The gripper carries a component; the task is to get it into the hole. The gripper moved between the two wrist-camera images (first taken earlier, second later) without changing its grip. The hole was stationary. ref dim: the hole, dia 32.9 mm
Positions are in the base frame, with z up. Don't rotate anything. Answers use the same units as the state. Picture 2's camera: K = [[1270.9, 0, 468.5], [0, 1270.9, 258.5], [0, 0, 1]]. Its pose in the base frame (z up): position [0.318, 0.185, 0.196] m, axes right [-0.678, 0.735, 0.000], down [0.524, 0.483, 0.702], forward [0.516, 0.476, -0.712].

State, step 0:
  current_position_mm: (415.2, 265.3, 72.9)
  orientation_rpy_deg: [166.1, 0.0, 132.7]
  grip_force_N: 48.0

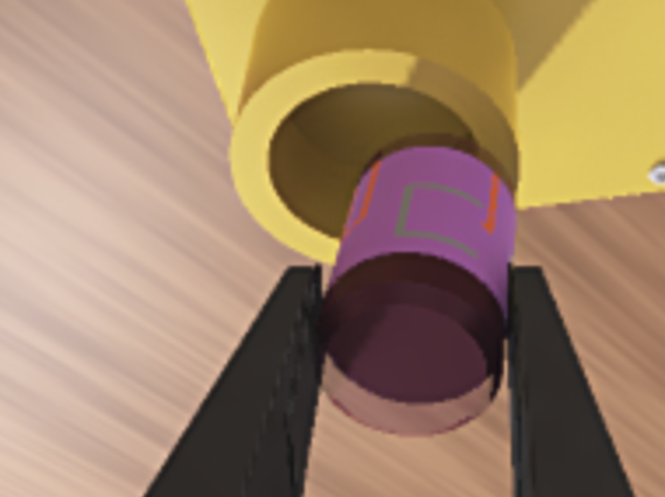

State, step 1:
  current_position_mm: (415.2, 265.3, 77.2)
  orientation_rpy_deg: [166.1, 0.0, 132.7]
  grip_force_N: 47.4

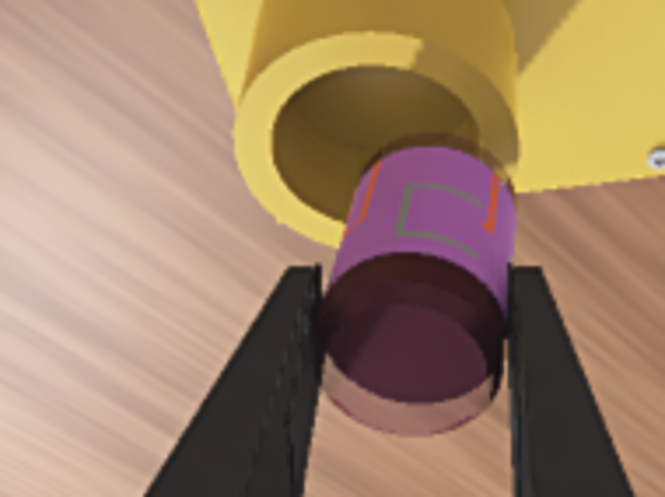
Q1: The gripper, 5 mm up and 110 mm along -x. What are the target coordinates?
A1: (305.2, 265.3, 82.2)

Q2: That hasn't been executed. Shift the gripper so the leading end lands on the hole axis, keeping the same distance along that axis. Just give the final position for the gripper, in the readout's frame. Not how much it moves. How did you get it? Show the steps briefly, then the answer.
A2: Now at (415.2, 265.3, 77.2)
Move by (3.7, -9.4, 0.0)
x: 415.2 + 3.7 = 418.9
y: 265.3 - 9.4 = 255.9
z: 77.2 + 0.0 = 77.2
Final answer: (418.9, 255.9, 77.2)
